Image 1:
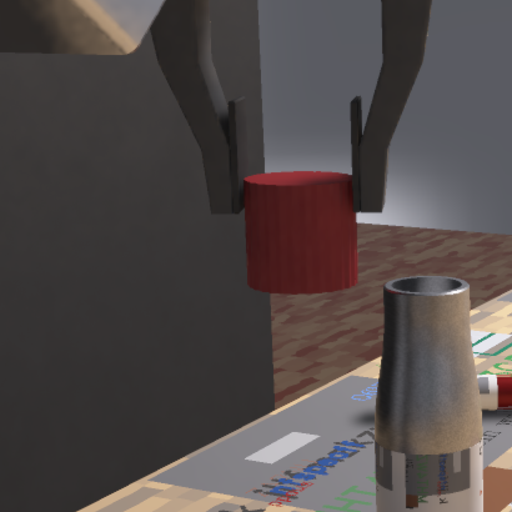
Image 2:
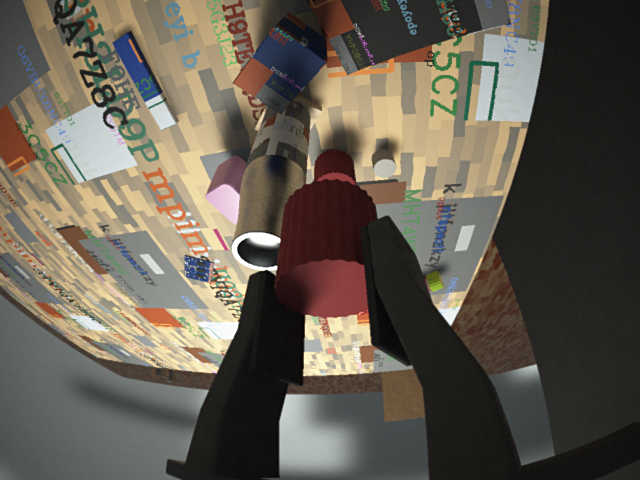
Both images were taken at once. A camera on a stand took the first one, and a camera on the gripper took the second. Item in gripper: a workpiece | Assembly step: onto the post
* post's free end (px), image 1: [426, 284]
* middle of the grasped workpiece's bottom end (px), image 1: [303, 282]
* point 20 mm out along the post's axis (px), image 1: [425, 219]
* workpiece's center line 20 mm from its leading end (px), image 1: [301, 216]
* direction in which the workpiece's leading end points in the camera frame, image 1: [-0.01, 0.98, 0.22]
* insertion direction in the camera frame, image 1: [0.00, 0.97, 0.22]
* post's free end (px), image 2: [261, 252]
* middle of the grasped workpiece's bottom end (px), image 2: [330, 215]
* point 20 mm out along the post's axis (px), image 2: [255, 293]
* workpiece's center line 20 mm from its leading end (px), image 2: [330, 261]
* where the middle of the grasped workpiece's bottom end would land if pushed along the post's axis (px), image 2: [330, 211]
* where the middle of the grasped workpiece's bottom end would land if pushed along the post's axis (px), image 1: [303, 288]
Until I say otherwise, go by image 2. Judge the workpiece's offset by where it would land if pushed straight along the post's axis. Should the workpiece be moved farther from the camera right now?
Yes
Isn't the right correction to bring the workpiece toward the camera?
No
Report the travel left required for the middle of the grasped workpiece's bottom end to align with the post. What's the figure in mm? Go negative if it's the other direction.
24.9
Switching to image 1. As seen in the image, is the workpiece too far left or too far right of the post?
Too far left
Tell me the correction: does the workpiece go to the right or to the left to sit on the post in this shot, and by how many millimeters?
To the right, 37.1 millimeters
